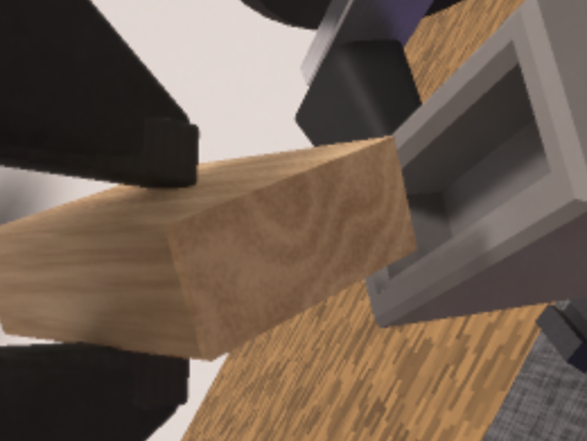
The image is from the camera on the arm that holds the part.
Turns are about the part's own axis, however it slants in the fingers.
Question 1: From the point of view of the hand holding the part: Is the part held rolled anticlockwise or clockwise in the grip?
Anticlockwise
